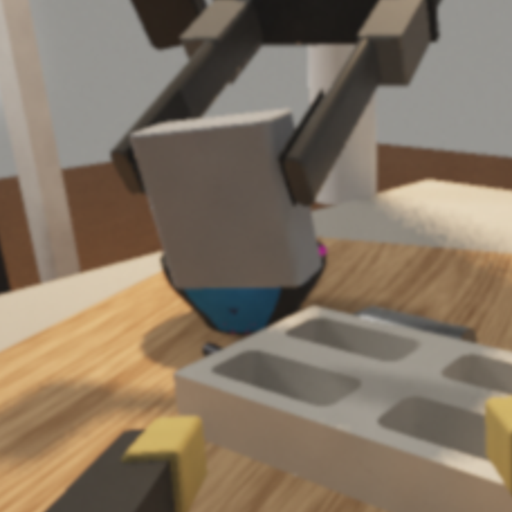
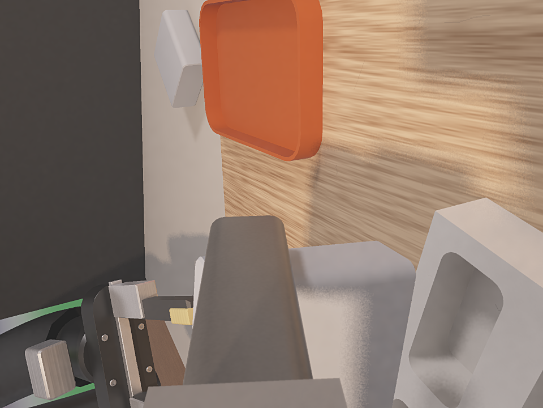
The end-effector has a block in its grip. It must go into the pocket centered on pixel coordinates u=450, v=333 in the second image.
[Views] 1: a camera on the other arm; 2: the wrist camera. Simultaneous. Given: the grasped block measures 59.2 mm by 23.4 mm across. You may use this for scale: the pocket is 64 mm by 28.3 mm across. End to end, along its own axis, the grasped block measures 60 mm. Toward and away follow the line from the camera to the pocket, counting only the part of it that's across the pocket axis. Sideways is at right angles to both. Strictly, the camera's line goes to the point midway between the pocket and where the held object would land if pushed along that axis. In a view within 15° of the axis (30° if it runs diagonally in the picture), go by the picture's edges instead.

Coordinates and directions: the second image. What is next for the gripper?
Tilt the block's rear end 8 degrees down in the image, pivoting on its leading end. Twist it 14 degrees clockwise, as seen from its rear end. Shift the block 8.3 mm down in the image and 15.0 mm away from the camera. Then push it straight in.
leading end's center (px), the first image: (247, 276)
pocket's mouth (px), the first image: (285, 376)
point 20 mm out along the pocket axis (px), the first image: (282, 331)
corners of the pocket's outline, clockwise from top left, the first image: (204, 370), (250, 347), (368, 381), (326, 409)
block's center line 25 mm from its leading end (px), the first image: (232, 216)
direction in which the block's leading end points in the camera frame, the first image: [0.15, 0.88, 0.45]
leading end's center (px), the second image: (380, 334)
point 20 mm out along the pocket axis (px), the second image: (410, 349)
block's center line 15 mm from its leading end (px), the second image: (341, 341)
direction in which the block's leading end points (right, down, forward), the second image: [0.91, -0.04, 0.42]
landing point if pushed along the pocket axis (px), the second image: (465, 301)
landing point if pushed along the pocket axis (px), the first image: (255, 365)
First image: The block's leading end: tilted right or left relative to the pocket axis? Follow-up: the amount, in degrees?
8 degrees right
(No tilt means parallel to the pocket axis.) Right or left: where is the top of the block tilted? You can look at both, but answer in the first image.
left
